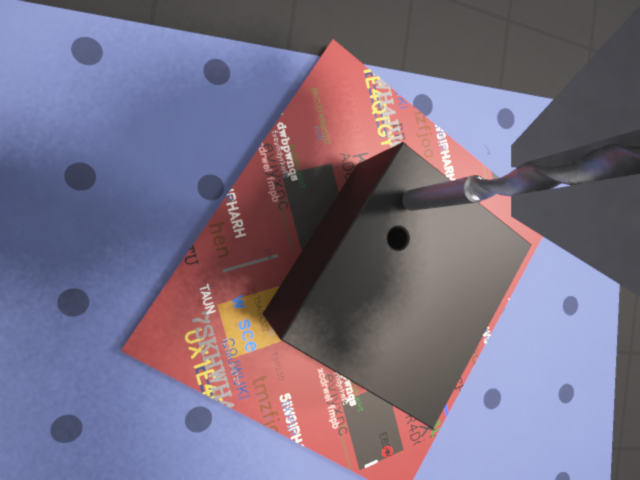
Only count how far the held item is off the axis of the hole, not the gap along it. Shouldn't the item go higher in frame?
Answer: No
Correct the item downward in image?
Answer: Yes
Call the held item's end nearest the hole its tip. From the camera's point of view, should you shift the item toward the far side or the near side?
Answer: The near side
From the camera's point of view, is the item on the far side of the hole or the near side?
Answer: The far side
